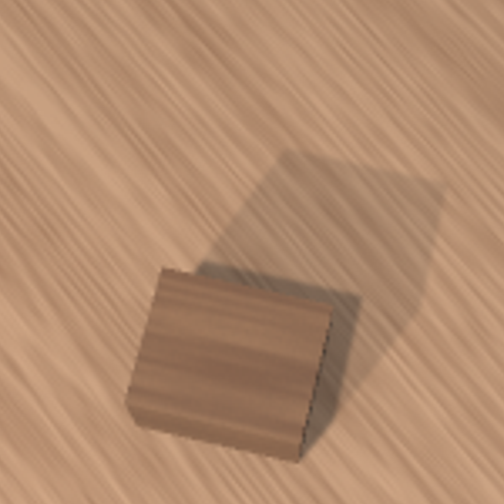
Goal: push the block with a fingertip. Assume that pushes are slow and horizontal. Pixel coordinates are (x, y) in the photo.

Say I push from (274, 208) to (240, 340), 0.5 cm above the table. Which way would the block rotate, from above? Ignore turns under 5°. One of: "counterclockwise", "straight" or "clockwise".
straight
